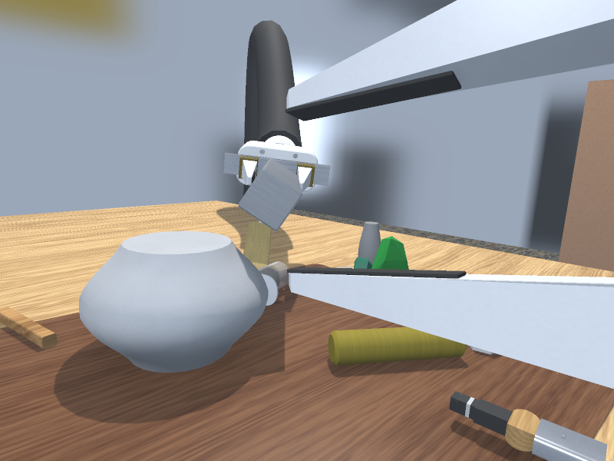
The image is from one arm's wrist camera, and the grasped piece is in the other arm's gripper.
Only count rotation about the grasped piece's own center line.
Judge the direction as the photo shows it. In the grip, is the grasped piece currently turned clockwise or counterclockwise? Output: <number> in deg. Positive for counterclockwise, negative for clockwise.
-28.0
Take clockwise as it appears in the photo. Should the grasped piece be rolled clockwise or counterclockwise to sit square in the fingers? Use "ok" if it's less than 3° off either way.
Counterclockwise
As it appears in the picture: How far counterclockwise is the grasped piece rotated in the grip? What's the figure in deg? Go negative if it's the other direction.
-28.0
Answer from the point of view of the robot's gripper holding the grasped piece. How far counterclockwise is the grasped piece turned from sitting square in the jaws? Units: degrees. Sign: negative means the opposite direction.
28.0
